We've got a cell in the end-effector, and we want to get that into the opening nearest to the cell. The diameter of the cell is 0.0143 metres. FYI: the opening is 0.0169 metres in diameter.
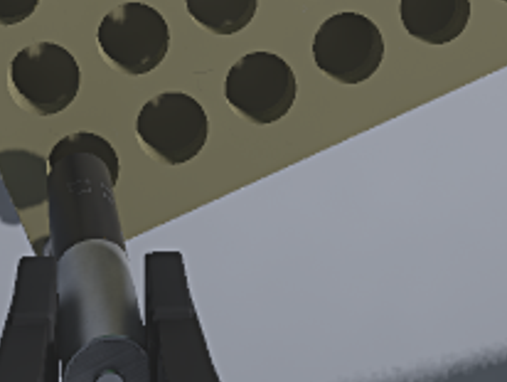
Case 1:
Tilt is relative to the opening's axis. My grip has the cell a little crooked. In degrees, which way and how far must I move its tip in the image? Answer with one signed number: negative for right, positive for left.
-6.7°
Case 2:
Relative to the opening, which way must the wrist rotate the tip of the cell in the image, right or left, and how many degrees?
Right, 6.7 degrees
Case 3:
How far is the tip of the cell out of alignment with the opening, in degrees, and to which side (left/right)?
6.7 degrees, left
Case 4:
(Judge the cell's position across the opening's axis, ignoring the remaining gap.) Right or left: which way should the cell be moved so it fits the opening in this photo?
right
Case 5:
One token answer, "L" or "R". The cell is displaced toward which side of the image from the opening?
L
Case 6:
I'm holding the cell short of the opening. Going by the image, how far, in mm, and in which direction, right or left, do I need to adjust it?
0.9 mm, right
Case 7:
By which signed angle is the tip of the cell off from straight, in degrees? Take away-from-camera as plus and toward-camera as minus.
-6.4°
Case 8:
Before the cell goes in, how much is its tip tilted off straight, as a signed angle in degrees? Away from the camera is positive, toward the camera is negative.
-6.4°
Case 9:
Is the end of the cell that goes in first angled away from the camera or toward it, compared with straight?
toward
